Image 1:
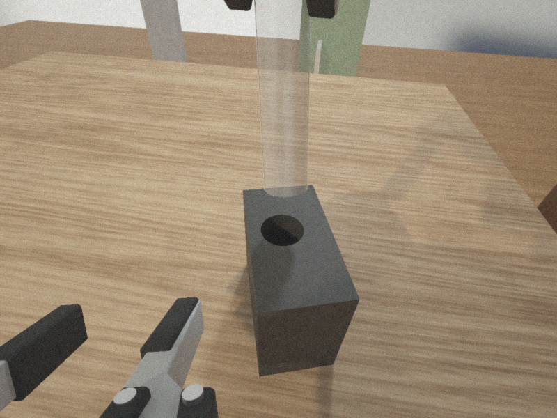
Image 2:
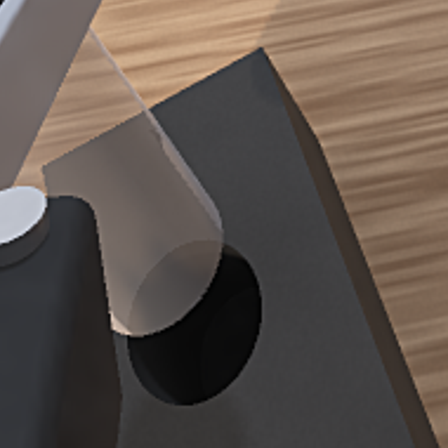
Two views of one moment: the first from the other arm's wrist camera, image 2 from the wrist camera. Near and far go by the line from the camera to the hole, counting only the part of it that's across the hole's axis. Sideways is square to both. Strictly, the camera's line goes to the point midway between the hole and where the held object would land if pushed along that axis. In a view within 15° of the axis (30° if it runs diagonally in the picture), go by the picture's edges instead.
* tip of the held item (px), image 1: (285, 189)
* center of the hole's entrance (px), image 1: (282, 229)
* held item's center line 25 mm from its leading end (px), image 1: (284, 134)
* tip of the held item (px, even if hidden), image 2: (159, 259)
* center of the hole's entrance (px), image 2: (194, 319)
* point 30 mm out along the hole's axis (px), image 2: (141, 289)
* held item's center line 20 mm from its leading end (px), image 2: (107, 194)
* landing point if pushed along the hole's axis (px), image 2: (194, 282)
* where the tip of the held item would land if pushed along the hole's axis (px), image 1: (283, 222)
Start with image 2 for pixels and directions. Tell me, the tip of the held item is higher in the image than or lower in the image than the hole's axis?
higher
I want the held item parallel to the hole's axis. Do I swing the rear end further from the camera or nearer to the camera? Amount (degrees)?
13° nearer
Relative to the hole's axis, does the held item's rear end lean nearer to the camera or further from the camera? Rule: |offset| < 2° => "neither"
further
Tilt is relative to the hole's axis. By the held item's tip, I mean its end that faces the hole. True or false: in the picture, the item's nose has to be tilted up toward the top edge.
True
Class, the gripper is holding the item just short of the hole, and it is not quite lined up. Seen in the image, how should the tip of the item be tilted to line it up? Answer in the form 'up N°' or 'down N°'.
up 8°
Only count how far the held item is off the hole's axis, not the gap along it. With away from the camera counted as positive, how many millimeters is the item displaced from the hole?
2.9 mm
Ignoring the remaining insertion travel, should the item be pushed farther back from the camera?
No.
